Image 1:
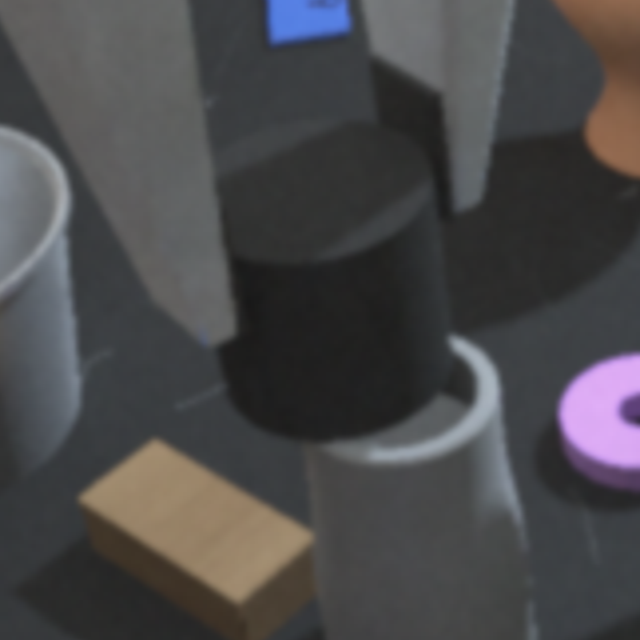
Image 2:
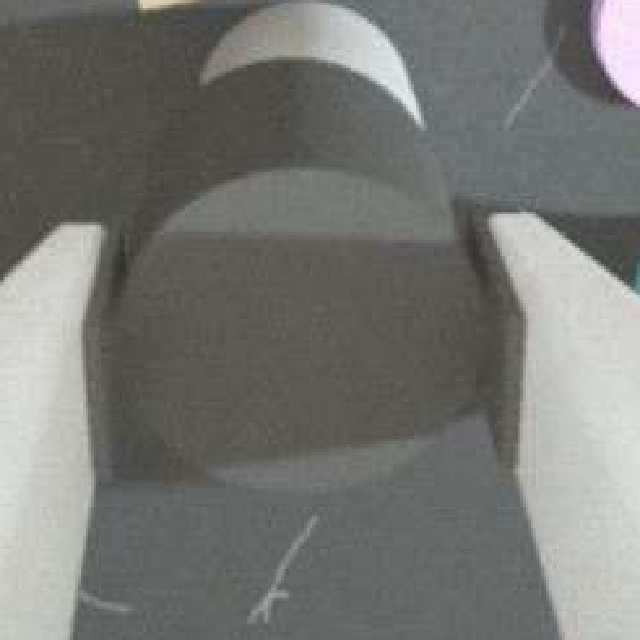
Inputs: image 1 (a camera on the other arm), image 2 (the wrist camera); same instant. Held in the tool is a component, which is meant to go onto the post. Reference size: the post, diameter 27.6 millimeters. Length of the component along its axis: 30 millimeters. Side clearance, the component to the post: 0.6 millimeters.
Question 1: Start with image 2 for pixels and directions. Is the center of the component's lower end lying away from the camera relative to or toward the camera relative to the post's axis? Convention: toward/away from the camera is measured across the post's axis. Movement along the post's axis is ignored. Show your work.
Image 2: leading end at [291, 197], post at [320, 266]
Image 1: leading end at [338, 365], post at [396, 392]
Let g be the gap along the axis, d the offset away from image 2's camera, and s the offset to the right in image 2
s ≈ -2.5 mm
In image 2 it looks -7.7 mm out along the axis: 0.46 g + 0.89 d + 0.02 s = -7.7
In image 1 it looks 4.8 mm out along the axis: 0.75 g - 0.53 d + 0.38 s = 4.8
Solving: g = 1.2 mm, d = -9.2 mm
=> toward
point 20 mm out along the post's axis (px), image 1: [379, 275]
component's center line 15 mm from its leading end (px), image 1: [323, 279]
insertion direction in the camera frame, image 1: [0.12, 0.83, 0.54]
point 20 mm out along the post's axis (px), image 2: [331, 361]
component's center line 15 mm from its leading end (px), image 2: [295, 260]
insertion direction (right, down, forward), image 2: [-0.03, -0.37, 0.93]
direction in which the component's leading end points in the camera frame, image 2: [-0.03, -0.37, 0.93]
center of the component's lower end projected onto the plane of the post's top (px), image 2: [291, 193]
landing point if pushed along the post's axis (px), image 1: [339, 371]
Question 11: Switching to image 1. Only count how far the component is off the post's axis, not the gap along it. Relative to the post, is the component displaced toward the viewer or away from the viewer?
Away from the viewer
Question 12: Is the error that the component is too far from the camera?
Yes
